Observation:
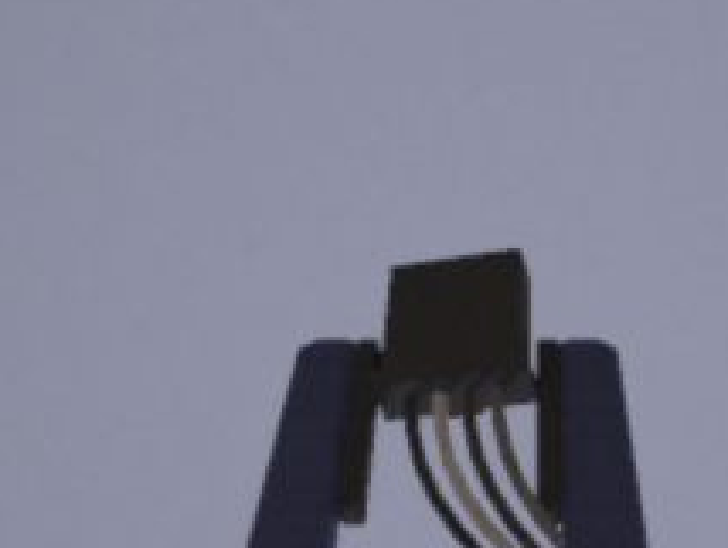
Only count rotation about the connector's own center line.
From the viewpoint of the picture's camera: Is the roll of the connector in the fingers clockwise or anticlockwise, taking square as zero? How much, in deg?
anticlockwise, 11°
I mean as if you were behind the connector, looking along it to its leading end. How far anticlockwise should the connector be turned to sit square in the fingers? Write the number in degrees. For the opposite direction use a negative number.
-11
